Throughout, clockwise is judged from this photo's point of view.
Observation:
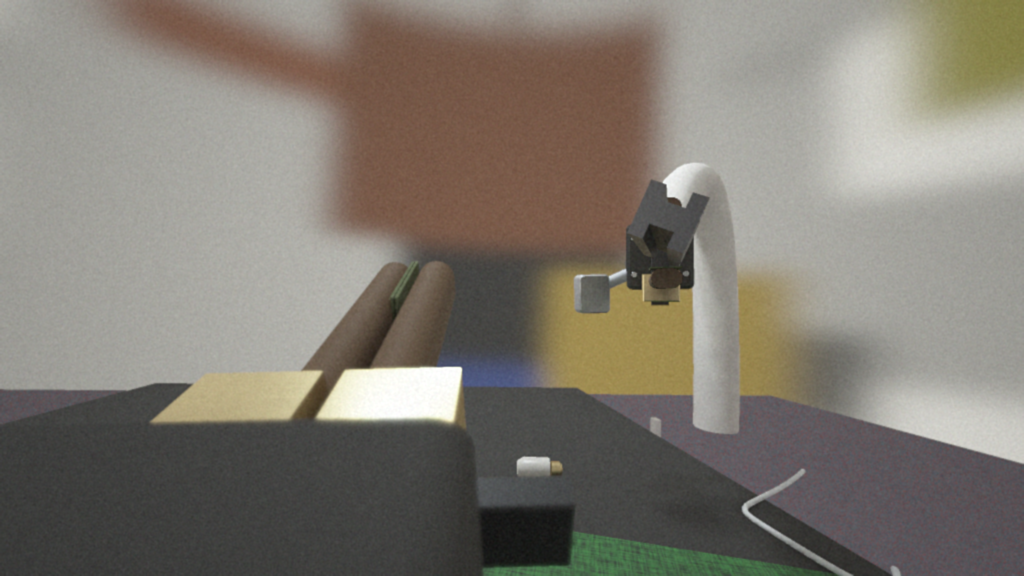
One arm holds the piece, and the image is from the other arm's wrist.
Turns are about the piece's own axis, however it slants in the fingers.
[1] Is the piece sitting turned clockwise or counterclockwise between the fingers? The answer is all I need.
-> clockwise

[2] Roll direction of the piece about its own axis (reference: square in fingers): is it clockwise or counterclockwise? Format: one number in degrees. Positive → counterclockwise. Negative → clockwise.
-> -24

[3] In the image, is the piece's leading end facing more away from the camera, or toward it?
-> toward
